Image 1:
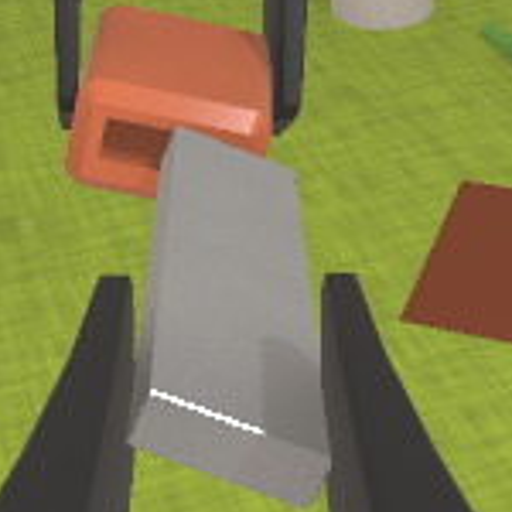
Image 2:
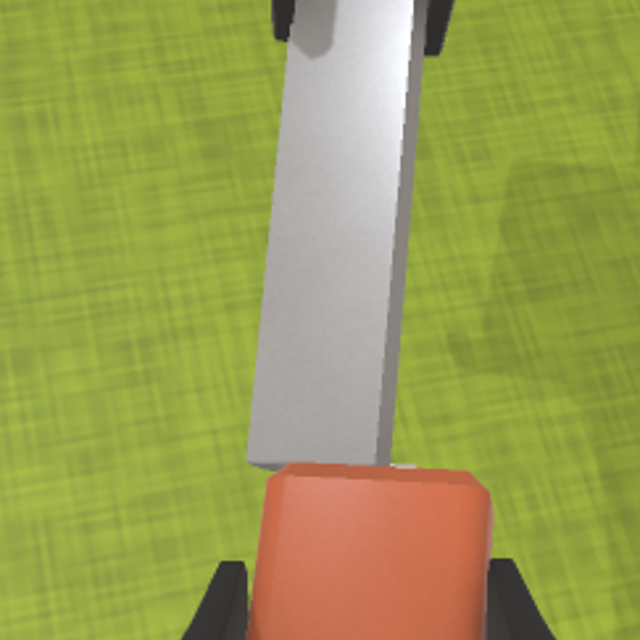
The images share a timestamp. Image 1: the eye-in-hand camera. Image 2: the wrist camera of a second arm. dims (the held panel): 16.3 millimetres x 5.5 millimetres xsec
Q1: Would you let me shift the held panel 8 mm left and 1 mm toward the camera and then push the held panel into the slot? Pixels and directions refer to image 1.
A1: Not yet. Swing the held panel's tail end 8° away from the camera, pivoting on its tip. Roll it 10° counterclockwise, as seen from its tail end. Then make that move, and slide it straight in.
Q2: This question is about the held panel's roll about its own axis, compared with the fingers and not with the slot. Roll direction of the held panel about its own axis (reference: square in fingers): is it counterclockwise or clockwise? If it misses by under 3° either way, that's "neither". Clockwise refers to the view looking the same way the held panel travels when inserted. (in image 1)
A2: clockwise
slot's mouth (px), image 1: (165, 150)
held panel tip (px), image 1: (227, 165)
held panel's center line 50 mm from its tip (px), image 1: (229, 340)
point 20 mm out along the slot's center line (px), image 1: (155, 227)
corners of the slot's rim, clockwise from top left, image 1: (106, 116), (234, 143), (224, 184), (97, 157)
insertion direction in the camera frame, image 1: [0.04, -0.46, 0.89]
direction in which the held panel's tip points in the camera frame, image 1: [0.02, -0.33, 0.94]
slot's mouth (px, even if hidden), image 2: (385, 478)
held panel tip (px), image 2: (317, 468)
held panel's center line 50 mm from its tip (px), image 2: (353, 77)
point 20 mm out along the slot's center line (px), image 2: (400, 322)
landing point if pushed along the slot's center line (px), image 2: (316, 474)
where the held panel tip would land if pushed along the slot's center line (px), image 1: (227, 163)
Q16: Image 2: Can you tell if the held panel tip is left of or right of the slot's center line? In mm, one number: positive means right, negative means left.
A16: -8
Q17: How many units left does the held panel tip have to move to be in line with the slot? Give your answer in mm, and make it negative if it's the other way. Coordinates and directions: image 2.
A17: -8
